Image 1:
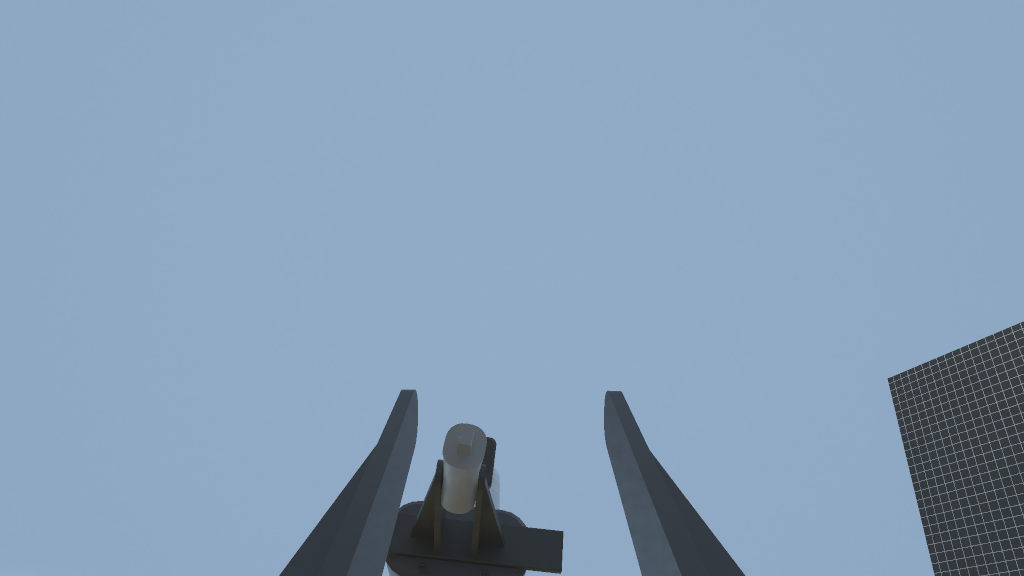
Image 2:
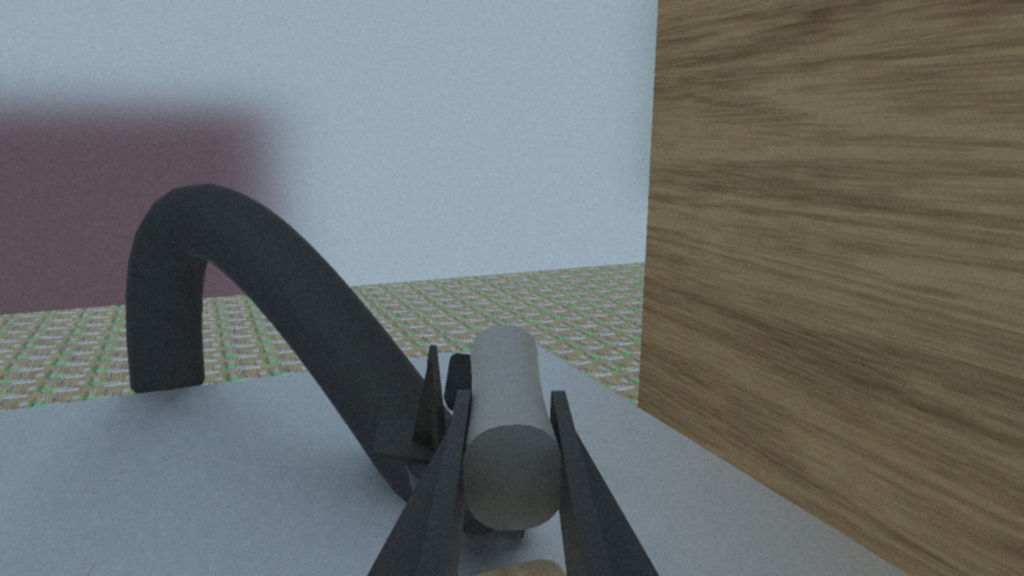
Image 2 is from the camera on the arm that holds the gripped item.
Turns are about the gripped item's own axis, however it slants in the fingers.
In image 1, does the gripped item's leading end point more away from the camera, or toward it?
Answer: Toward
